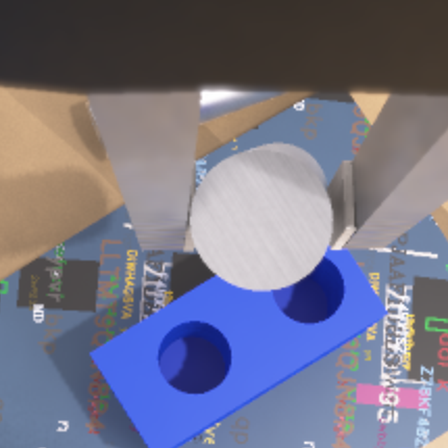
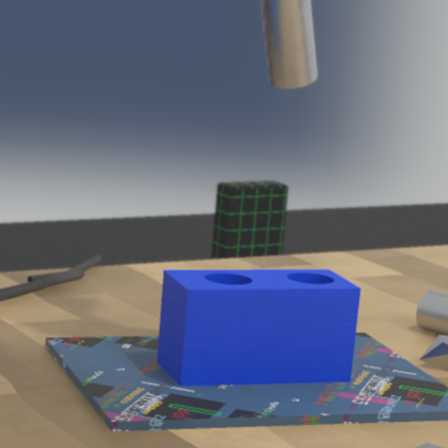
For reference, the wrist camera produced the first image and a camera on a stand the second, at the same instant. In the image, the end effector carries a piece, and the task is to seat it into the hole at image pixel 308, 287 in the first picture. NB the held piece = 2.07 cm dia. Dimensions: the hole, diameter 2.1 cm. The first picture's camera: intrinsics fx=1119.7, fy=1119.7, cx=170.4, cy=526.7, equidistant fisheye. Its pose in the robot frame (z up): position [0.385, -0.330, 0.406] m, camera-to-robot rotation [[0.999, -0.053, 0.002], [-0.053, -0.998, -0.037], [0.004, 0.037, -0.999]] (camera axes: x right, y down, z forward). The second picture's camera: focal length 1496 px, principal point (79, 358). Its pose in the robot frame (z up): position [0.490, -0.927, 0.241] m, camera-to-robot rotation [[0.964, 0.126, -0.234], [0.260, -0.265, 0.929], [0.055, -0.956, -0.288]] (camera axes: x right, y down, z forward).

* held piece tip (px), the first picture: (278, 191)
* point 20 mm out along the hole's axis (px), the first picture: (317, 274)
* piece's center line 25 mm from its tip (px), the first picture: (274, 198)
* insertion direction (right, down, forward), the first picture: [0.00, -0.04, 1.00]
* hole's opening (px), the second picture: (310, 278)
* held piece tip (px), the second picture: (293, 78)
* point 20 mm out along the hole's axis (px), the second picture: (315, 234)
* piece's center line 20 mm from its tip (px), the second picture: (288, 35)
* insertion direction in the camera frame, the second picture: [-0.05, 0.96, 0.29]
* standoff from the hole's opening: 85 mm
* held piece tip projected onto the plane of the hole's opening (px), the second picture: (274, 271)
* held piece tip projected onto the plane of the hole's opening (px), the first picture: (248, 268)
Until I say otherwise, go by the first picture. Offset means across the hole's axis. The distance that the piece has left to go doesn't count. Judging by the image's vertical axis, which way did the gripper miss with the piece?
Up
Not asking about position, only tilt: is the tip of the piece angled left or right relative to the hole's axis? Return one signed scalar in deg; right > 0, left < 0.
8
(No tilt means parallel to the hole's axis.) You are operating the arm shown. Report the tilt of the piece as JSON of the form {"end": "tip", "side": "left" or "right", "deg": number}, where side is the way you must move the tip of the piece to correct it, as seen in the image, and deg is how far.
{"end": "tip", "side": "left", "deg": 8}
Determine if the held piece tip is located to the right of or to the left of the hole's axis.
left
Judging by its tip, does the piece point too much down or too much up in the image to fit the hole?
up
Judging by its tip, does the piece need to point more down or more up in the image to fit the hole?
down
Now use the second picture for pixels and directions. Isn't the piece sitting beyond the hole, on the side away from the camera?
Yes
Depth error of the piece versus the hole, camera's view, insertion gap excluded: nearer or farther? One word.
farther
